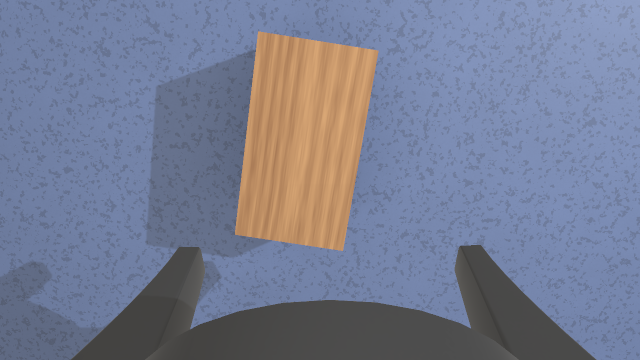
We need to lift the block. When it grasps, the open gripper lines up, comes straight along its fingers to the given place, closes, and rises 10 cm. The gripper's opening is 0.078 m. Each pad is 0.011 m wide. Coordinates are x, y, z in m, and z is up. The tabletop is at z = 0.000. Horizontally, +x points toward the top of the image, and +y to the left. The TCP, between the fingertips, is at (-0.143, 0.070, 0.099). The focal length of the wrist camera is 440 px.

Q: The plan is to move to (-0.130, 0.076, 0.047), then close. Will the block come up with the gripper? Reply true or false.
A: true

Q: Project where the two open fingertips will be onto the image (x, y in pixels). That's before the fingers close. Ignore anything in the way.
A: (221, 179) and (410, 177)

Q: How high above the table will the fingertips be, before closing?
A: 0.047 m
